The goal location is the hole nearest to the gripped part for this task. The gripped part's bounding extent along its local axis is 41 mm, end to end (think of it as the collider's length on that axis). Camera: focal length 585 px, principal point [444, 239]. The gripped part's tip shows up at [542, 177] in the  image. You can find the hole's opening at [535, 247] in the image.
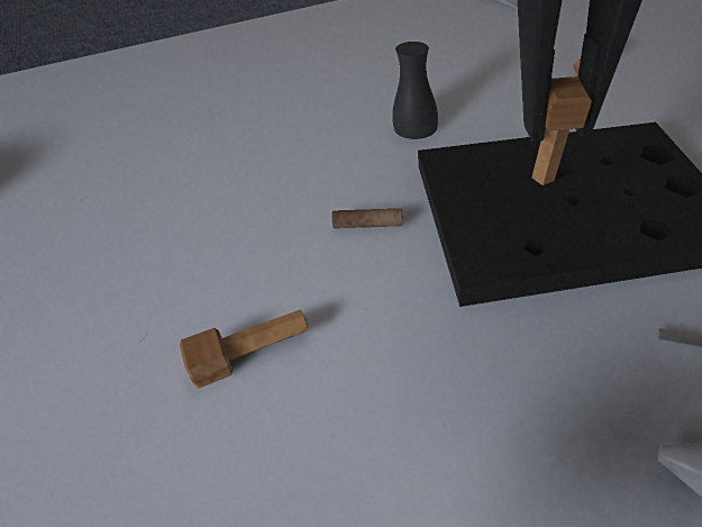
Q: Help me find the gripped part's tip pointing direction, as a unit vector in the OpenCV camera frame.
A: [-0.06, 0.61, 0.79]
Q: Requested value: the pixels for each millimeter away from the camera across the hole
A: 1.7
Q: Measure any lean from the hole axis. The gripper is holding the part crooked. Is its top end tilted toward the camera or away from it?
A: toward
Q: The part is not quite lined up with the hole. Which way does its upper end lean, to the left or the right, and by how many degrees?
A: To the right, 5.7°
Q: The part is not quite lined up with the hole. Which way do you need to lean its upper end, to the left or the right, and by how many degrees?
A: To the left, 5.7°
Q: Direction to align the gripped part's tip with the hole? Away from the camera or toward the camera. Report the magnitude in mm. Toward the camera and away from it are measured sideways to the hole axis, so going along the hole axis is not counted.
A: toward, 7.4 mm
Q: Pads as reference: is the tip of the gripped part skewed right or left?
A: left
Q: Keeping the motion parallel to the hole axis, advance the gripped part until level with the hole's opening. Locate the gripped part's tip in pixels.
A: [535, 234]
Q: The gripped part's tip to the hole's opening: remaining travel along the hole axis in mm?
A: 28.6 mm
